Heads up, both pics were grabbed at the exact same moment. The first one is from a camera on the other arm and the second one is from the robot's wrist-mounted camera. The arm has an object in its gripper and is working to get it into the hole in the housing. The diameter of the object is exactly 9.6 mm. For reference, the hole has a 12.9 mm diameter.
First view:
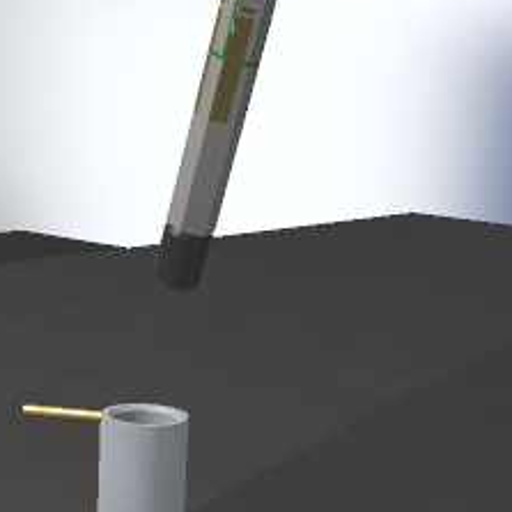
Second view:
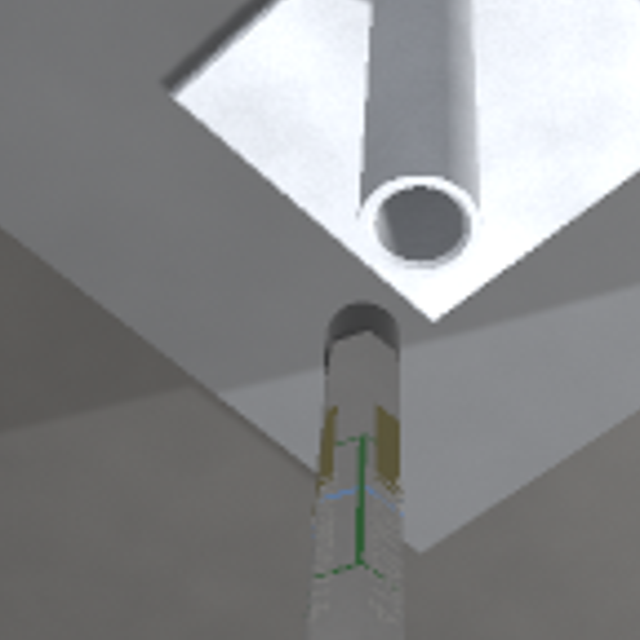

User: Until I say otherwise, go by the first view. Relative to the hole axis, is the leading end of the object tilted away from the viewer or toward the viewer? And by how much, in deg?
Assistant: 12° away

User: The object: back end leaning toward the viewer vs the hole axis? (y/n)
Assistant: Yes
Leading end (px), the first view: (176, 281)
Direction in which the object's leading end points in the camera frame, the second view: [0.03, -0.37, 0.93]

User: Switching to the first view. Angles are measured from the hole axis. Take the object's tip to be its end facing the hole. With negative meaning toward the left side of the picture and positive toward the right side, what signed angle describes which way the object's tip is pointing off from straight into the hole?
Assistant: -11°

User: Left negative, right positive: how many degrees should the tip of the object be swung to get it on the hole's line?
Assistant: 11°
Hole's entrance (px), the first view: (144, 414)
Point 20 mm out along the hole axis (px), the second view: (418, 311)
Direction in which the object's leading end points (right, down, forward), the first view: [-0.23, 0.81, 0.54]
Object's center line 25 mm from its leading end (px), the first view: (208, 156)
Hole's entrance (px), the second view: (419, 227)
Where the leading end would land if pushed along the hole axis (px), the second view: (368, 227)

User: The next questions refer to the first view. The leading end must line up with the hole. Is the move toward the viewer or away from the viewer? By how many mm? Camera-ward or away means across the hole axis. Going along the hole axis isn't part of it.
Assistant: 5.2 mm toward

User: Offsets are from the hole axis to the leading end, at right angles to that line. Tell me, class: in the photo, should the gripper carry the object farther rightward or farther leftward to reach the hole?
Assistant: It should carry it farther leftward.

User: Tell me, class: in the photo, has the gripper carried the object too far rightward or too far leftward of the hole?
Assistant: It has carried it too far rightward.
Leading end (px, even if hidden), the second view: (363, 334)
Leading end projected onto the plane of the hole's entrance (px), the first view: (170, 409)
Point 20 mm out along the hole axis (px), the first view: (148, 313)

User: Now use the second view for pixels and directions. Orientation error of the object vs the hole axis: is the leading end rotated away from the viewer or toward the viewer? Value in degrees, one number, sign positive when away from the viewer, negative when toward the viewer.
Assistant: +17

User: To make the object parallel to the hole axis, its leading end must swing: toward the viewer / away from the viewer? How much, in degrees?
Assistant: 17° toward
